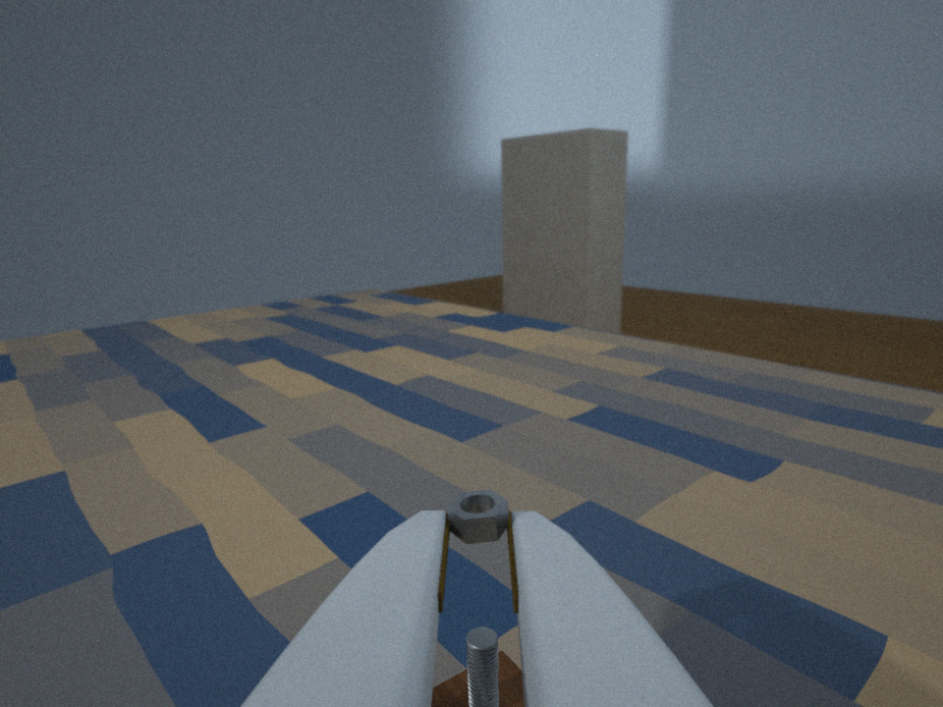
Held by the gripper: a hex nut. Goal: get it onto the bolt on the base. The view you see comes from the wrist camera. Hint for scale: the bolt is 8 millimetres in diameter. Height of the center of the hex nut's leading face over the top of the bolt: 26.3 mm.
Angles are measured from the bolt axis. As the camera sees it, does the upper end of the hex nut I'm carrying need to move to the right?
Yes
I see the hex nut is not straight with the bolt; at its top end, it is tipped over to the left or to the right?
It is tipped to the left.
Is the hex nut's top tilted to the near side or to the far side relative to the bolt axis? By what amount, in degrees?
Near side, 1°
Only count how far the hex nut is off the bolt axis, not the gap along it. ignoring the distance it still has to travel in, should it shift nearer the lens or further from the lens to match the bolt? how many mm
nearer the lens, 6.1 mm
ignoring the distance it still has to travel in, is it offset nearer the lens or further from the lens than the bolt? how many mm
further from the lens, 6.1 mm
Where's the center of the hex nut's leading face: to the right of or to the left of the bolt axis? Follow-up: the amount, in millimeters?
Right, 0.1 mm
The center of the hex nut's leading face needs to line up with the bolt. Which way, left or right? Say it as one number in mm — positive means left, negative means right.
0.1
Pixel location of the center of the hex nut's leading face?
[479, 528]
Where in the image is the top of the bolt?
[482, 637]
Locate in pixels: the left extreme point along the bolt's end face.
[466, 637]
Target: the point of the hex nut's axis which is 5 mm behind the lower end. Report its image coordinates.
[478, 510]
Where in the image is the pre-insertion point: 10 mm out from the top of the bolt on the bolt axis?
[481, 602]
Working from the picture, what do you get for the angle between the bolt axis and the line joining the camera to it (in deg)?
49°
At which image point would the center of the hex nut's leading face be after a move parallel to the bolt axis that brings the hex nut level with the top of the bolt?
[482, 619]
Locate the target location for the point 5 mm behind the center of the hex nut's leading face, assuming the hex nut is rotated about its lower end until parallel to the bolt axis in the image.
[479, 510]
